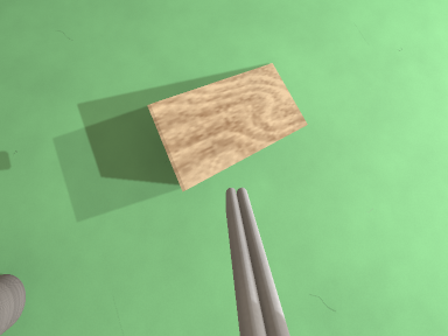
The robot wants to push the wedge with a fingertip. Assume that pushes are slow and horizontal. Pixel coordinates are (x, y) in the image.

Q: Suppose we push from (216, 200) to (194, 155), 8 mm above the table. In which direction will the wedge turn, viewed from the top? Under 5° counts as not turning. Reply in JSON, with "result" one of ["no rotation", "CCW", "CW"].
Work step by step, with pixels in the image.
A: In the image, it goes mostly up.
The center of mass is at (216, 126).
The push's line passes left of the center of mass.
Pushing up, left of the center of mass, turns it clockwise.
Answer: {"result": "CW"}
